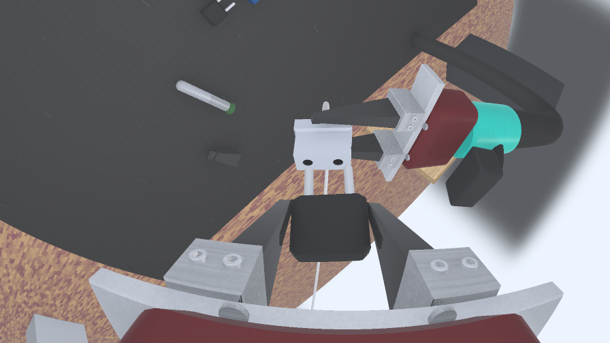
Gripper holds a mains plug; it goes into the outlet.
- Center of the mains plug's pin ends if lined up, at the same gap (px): (321, 193)
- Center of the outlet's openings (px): (322, 162)
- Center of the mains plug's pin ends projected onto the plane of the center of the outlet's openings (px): (329, 134)
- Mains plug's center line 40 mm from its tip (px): (330, 247)
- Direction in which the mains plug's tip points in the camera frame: [0.03, -0.83, 0.56]
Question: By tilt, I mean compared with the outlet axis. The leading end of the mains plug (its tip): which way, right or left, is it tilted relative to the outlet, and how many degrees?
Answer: Left, 2.5°
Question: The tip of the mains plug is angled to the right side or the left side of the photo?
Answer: It is angled to the left side.
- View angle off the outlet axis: 53.9°
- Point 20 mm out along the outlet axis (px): (321, 190)
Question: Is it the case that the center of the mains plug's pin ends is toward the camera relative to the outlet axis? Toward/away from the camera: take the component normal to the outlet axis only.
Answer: Yes
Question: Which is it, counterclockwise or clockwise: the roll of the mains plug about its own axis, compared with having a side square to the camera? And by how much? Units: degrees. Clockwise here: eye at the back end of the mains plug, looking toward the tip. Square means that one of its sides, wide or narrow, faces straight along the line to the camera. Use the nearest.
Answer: Counterclockwise, 1.3°
